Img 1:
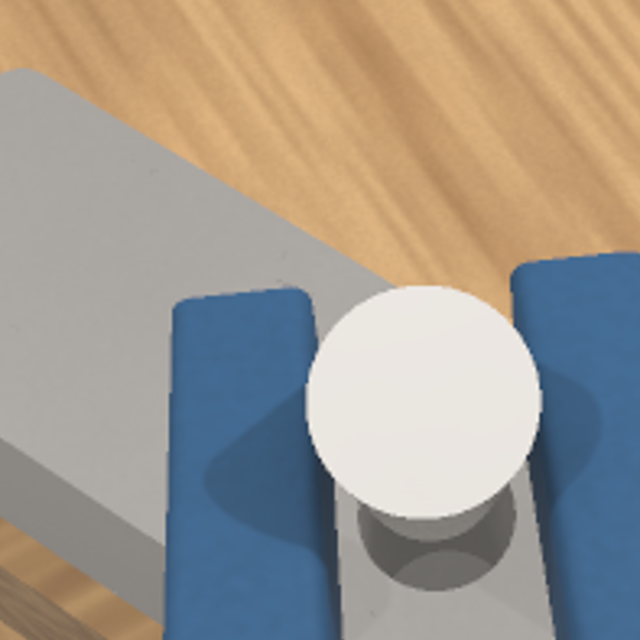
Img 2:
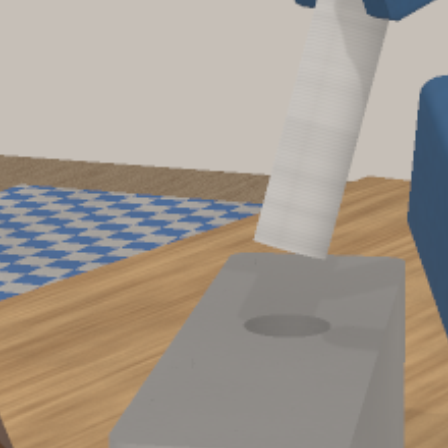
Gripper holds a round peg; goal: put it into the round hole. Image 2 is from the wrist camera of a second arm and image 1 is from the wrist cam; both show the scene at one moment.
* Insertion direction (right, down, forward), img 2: [0.02, 0.98, 0.17]
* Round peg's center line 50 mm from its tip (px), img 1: (423, 404)
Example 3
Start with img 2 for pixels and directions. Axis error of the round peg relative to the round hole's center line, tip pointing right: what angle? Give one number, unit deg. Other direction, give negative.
-15
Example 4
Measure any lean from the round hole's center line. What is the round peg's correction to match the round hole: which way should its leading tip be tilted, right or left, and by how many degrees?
Right, 15 degrees
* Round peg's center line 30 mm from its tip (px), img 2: (349, 24)
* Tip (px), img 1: (430, 468)
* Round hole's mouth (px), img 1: (436, 514)
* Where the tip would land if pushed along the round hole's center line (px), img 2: (289, 325)
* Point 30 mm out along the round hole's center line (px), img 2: (287, 97)
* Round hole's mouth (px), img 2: (287, 325)
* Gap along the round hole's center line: 10 mm
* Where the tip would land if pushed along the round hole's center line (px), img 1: (435, 518)
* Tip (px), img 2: (289, 249)
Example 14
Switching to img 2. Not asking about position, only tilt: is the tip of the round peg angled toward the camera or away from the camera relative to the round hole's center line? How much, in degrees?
Toward, 10 degrees
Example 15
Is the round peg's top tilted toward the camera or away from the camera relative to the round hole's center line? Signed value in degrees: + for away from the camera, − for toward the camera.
10
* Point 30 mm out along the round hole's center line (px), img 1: (418, 342)
